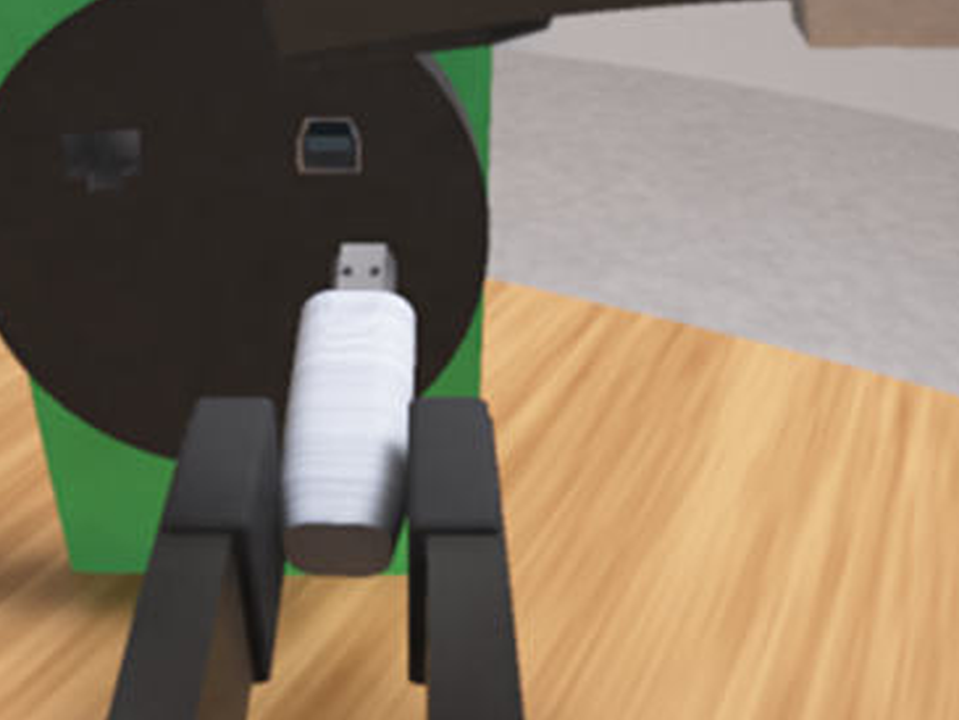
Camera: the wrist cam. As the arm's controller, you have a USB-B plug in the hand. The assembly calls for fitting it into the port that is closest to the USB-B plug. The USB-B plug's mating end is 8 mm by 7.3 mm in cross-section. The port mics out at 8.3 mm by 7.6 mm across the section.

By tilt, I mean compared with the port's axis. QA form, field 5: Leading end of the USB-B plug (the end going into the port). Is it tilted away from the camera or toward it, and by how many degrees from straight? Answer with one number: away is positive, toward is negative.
-17°

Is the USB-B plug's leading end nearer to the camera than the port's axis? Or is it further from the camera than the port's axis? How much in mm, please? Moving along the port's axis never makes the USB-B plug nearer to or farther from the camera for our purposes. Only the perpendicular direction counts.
9.0 mm further

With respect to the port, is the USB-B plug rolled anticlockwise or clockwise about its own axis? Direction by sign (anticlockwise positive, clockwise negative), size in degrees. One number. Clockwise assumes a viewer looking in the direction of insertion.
0

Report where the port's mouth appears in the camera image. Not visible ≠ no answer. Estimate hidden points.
(328, 145)

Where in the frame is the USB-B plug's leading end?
(365, 264)

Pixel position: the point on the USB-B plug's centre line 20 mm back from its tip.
(354, 372)

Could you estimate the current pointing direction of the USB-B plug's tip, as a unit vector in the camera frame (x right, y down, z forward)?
[0.03, -0.78, 0.63]

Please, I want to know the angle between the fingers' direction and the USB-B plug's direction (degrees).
14

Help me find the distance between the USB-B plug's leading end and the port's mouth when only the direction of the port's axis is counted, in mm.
21.3

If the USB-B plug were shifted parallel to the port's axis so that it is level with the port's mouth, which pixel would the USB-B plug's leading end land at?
(370, 208)
